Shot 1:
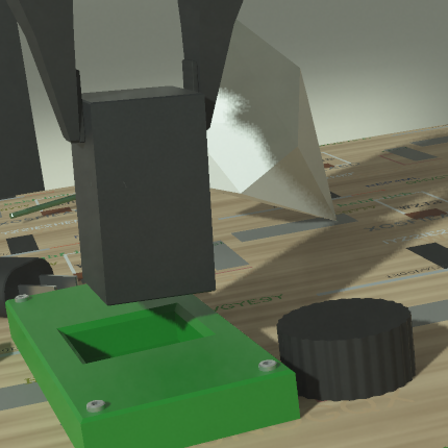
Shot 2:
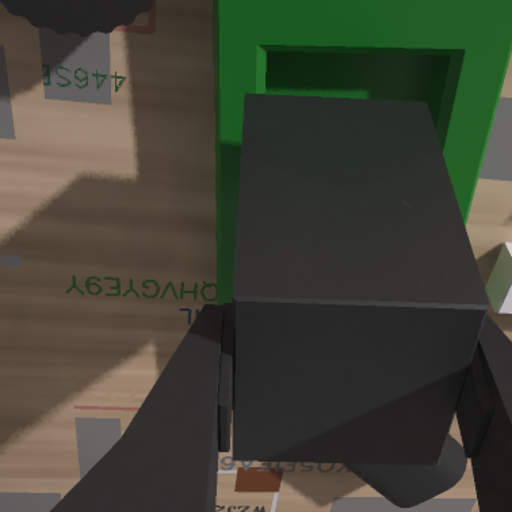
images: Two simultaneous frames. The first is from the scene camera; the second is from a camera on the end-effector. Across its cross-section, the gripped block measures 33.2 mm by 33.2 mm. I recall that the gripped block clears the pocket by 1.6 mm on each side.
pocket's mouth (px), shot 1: (133, 331)
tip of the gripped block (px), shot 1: (147, 286)
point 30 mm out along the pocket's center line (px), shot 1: (119, 236)
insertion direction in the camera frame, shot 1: [0.12, 0.96, 0.25]
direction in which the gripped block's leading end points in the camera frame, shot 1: [0.05, 0.97, 0.24]
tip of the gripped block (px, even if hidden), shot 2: (327, 178)
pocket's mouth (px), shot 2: (350, 145)
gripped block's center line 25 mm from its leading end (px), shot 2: (334, 253)
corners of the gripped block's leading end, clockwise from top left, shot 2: (246, 94), (423, 102), (395, 249), (244, 243)
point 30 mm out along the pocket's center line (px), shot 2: (373, 227)
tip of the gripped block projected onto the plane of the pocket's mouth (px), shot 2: (320, 144)
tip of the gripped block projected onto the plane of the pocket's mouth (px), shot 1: (153, 326)
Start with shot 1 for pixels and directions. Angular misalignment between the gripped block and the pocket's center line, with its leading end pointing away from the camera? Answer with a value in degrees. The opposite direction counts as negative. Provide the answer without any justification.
-1
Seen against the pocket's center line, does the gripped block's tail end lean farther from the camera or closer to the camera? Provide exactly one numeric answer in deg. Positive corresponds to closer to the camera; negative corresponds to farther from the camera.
-1
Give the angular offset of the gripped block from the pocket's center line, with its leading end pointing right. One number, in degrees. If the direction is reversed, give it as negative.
-4
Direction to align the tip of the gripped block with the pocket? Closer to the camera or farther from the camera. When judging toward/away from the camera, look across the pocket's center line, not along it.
closer
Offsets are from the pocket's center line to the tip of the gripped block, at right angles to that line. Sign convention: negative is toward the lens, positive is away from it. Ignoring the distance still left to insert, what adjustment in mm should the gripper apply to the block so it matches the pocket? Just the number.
-1
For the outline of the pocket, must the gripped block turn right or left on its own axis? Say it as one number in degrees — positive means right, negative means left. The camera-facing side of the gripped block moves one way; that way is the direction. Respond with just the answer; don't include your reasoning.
0
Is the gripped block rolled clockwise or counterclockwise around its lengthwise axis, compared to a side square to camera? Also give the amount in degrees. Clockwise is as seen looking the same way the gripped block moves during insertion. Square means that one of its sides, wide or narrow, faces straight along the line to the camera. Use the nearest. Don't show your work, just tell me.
14° counterclockwise
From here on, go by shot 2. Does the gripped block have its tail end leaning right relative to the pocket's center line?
no
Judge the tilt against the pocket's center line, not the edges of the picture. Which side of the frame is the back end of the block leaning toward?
Left
